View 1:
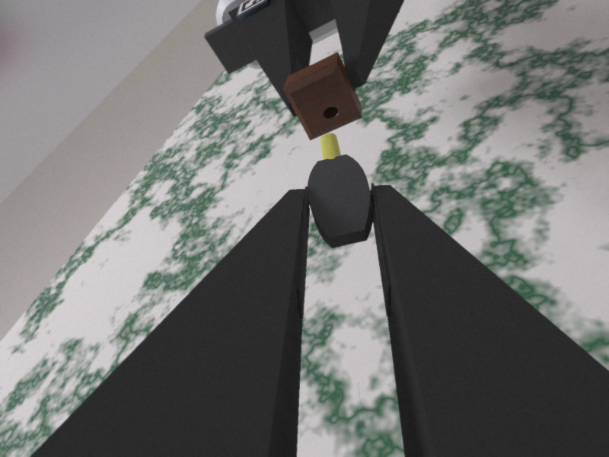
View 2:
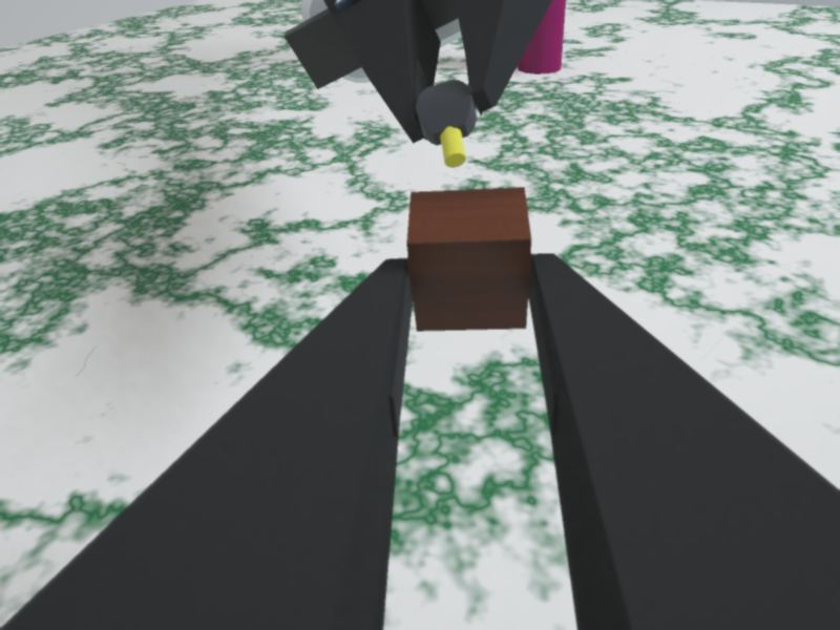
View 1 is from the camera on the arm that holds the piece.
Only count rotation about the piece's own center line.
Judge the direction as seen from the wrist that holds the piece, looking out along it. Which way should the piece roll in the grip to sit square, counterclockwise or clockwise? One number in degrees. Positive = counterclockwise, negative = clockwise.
-9.7
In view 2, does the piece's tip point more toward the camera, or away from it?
toward
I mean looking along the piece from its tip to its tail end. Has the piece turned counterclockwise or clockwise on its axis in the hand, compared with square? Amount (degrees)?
9.7° clockwise
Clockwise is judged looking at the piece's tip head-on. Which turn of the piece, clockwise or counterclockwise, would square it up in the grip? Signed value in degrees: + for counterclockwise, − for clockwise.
9.7
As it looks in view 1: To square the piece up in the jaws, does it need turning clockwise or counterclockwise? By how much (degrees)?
9.7° clockwise
